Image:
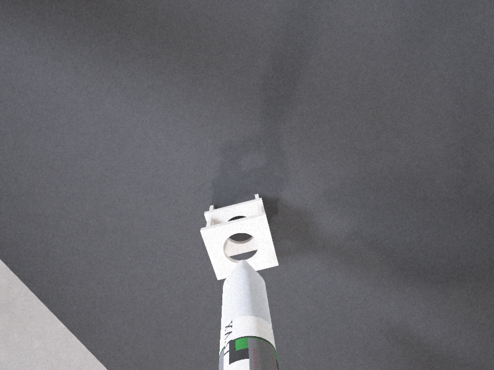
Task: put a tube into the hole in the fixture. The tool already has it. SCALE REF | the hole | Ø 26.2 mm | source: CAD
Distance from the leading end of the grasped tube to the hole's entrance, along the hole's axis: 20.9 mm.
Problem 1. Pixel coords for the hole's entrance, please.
(241, 248)
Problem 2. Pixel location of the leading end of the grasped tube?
(243, 263)
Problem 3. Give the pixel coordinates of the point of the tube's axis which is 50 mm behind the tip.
(246, 330)
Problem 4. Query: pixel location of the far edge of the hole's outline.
(241, 263)
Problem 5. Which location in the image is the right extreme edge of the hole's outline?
(259, 247)
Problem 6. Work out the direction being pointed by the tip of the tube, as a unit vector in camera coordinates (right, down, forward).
[-0.05, -0.33, 0.94]
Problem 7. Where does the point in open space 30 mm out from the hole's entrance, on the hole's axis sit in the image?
(242, 276)
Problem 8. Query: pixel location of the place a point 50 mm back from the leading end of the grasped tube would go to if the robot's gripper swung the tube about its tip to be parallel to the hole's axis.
(246, 330)
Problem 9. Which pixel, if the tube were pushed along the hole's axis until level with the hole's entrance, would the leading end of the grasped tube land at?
(242, 245)
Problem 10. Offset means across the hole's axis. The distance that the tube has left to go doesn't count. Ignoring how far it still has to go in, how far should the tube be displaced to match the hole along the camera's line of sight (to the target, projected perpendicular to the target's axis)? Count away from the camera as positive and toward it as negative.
+2.4 mm
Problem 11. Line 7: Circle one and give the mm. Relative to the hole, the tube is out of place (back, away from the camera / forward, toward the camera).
Forward, toward the camera, 2.4 mm
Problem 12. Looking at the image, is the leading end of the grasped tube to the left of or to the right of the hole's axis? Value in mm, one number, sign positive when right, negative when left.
0.8
